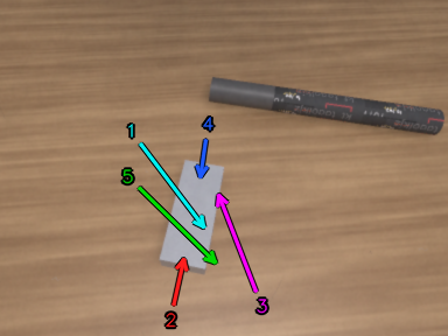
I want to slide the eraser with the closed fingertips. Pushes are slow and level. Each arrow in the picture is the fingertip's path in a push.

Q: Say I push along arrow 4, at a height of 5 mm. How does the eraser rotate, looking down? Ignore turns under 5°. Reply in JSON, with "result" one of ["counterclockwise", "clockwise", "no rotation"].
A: {"result": "no rotation"}
